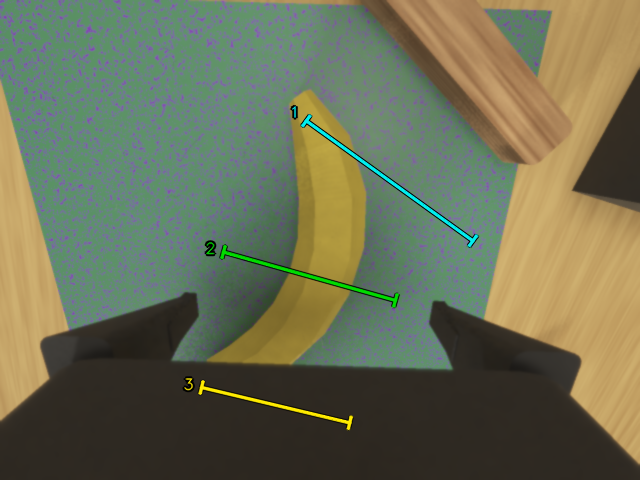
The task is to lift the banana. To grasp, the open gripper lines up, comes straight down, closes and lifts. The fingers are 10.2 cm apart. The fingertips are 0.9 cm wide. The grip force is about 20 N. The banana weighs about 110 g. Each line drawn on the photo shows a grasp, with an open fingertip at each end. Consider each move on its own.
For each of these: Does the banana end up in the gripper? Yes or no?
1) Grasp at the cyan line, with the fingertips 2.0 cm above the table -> No
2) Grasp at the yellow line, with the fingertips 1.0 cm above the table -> No
